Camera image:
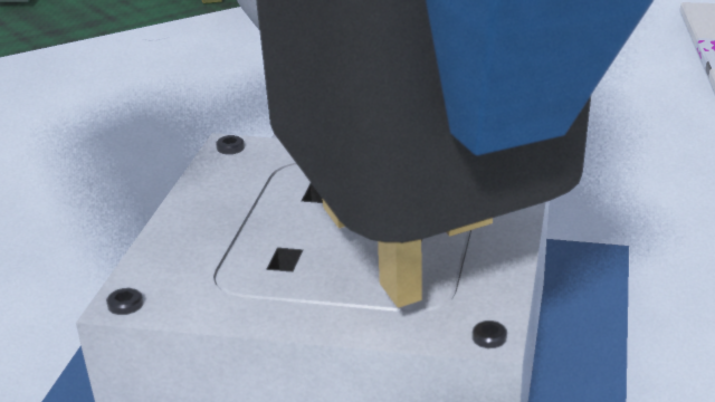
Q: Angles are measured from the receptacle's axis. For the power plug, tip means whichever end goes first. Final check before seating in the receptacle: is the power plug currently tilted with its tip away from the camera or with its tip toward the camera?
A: It is tilted with its tip 5° away from the camera.
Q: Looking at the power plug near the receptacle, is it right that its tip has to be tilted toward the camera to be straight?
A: Yes
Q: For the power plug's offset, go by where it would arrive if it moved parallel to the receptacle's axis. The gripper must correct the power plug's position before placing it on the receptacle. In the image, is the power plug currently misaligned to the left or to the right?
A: To the right
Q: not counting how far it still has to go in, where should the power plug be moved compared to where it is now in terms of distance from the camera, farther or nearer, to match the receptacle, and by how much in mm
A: farther, 12 mm
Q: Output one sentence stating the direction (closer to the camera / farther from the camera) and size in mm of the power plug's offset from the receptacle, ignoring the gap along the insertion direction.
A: The power plug is 12 mm closer to the camera.
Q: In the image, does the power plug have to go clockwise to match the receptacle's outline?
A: Yes.
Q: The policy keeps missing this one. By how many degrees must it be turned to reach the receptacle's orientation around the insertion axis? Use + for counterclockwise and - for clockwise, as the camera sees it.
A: -36°
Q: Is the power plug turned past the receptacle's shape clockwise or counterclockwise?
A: counterclockwise
